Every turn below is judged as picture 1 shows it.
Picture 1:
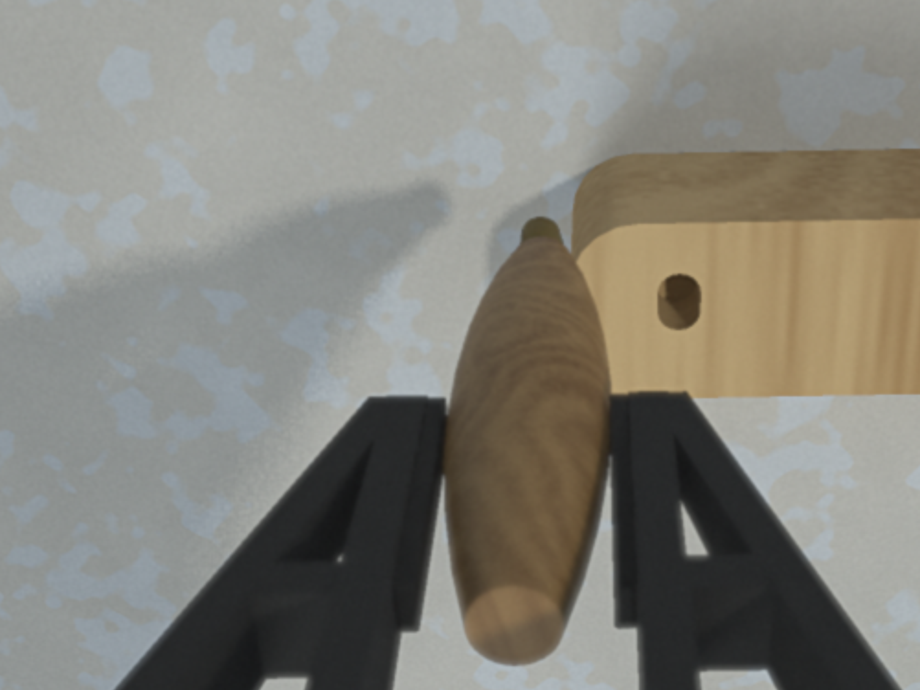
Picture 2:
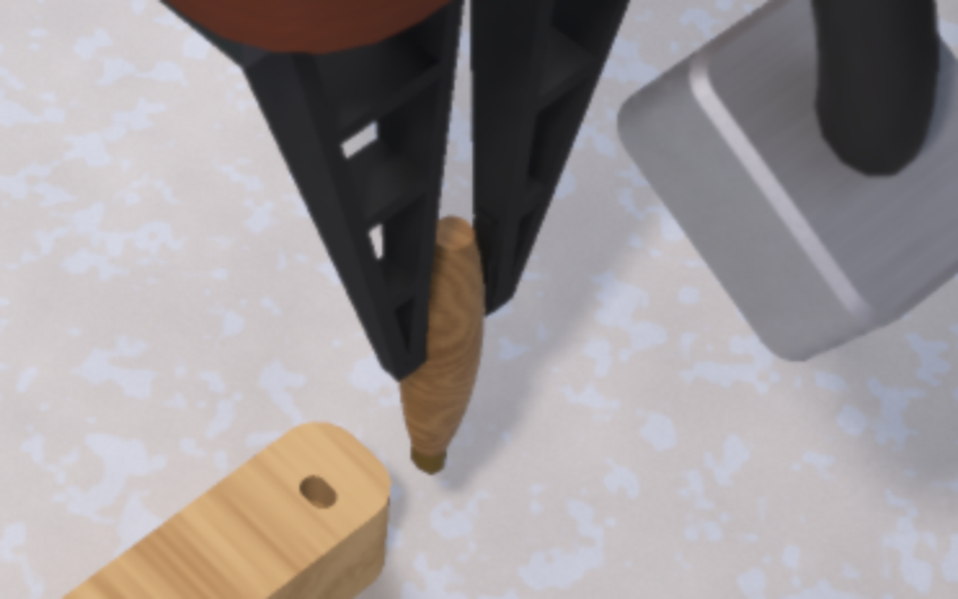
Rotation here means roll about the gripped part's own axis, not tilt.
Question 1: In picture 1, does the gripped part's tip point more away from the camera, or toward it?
Away
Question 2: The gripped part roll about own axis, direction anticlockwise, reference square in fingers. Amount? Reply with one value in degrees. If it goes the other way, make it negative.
14
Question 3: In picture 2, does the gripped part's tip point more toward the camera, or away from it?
Away
